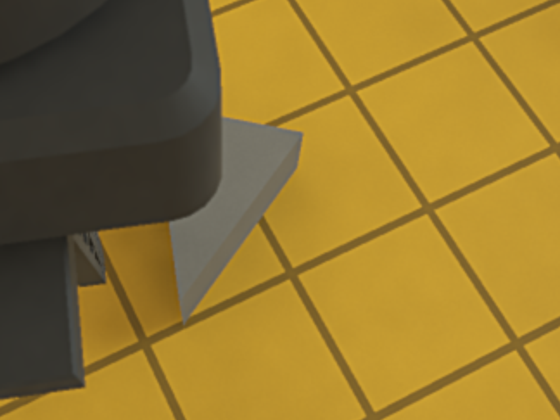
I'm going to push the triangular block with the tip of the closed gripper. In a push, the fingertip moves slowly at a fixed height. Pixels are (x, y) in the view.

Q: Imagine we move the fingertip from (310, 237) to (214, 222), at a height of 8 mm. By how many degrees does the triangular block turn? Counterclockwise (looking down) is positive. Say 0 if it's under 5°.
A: -17
